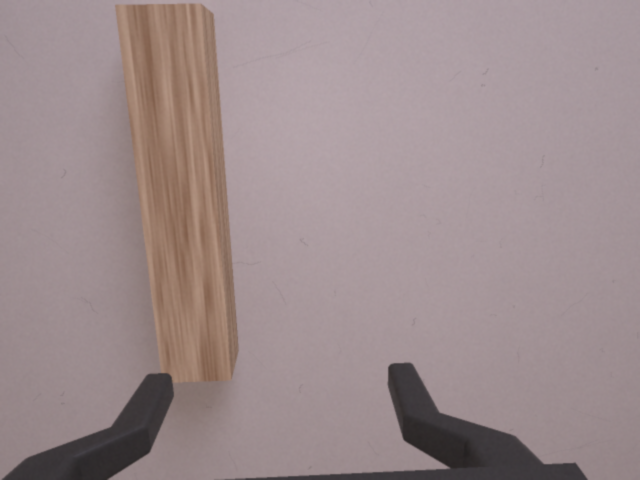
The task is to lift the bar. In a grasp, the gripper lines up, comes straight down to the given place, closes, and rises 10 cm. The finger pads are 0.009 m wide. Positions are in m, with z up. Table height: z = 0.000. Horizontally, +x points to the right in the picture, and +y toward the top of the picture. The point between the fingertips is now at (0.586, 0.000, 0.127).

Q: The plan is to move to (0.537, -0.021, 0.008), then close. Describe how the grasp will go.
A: It's held firmly, and lifts cleanly.
